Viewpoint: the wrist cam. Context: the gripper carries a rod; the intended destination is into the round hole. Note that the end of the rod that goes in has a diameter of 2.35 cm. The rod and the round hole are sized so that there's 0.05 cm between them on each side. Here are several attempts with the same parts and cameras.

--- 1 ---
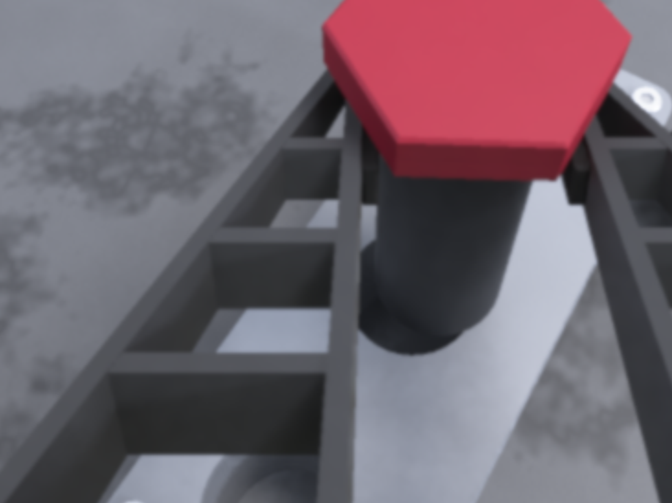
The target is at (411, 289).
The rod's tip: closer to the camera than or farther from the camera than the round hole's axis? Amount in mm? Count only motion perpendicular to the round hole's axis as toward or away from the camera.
Farther, 3 mm
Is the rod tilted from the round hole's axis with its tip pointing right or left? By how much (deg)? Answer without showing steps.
Left, 1°
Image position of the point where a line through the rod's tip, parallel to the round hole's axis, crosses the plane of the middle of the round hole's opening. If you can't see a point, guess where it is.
(436, 278)

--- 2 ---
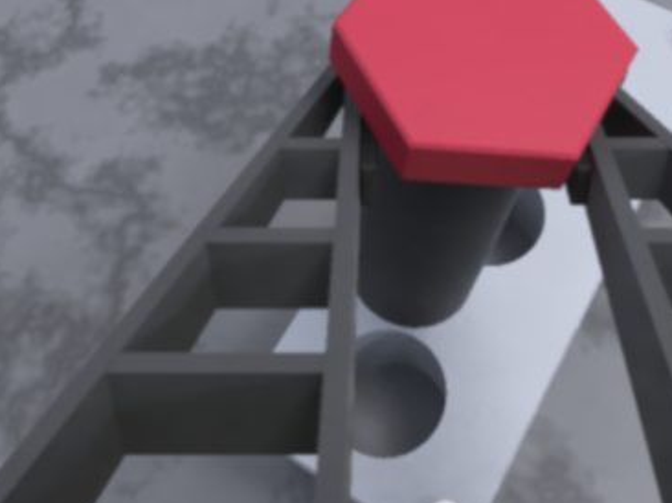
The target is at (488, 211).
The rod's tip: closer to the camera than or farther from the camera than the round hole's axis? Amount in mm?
Closer, 20 mm
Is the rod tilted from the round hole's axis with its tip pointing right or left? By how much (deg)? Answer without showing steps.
Left, 10°
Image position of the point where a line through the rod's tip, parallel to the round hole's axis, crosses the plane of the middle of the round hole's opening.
(415, 301)

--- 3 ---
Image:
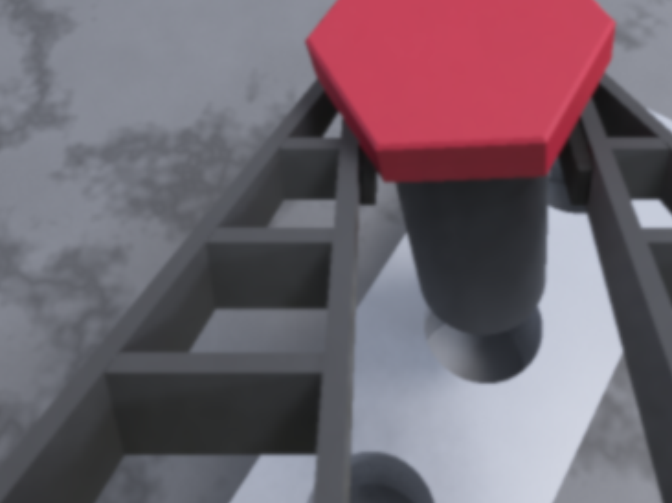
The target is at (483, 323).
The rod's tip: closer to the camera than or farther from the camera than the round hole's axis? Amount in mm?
0 mm
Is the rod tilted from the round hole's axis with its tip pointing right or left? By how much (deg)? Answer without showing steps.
Right, 8°
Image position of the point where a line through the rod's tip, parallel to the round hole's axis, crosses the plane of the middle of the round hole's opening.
(472, 319)
